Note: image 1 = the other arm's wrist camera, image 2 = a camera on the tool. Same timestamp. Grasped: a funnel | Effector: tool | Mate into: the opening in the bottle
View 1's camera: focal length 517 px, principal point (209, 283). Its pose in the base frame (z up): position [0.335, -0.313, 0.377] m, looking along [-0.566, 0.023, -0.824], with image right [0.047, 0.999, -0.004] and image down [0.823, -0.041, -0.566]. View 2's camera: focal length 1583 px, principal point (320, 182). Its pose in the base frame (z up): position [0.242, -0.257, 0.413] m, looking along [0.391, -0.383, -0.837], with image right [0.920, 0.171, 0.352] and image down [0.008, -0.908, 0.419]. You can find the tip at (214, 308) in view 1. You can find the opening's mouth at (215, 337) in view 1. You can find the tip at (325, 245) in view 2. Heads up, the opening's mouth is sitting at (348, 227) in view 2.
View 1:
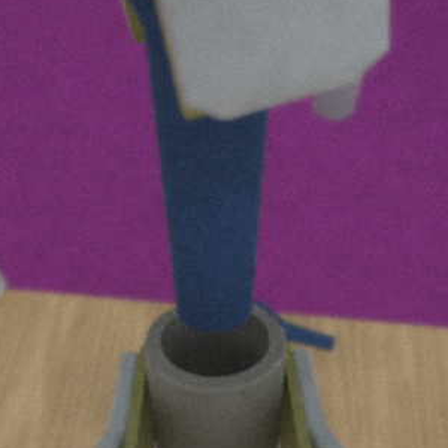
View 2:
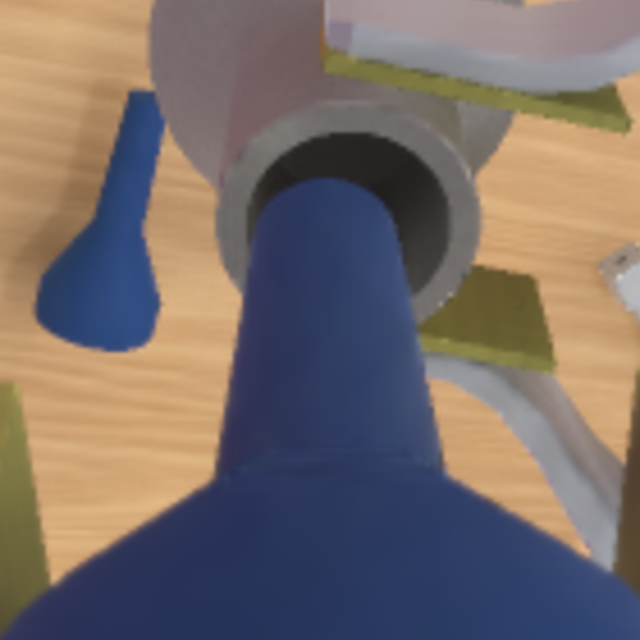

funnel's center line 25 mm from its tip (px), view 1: (211, 153)
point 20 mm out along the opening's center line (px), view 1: (213, 225)
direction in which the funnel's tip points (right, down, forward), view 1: [0.02, 0.82, 0.57]
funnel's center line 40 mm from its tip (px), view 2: (331, 540)
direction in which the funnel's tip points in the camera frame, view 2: [-0.01, -0.39, 0.92]
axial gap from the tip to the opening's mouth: 4.3 mm
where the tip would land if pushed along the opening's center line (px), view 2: (324, 223)
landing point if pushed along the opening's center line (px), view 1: (214, 329)
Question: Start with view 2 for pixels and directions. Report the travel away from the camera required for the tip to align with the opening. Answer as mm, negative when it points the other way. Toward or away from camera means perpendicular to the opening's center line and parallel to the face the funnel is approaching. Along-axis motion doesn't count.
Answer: 0.5
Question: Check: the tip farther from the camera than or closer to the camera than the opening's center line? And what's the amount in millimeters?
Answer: closer, 0.5 mm
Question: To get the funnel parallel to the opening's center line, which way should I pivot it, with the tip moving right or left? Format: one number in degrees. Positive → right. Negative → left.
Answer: 0.0
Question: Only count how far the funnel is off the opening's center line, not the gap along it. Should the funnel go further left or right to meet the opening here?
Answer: right
